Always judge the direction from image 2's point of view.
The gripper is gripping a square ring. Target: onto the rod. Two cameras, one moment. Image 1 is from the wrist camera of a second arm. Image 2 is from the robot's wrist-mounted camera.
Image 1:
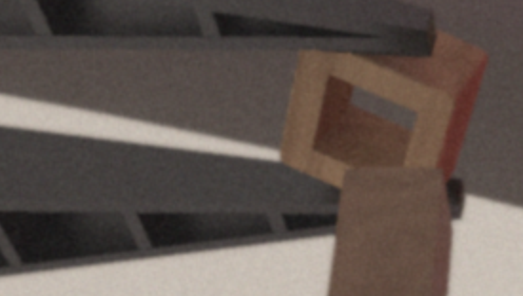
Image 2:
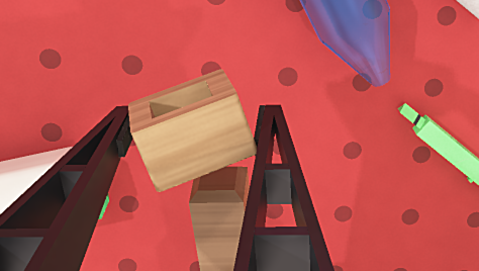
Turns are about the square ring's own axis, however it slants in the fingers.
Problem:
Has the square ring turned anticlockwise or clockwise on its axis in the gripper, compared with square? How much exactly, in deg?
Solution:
anticlockwise, 16 degrees
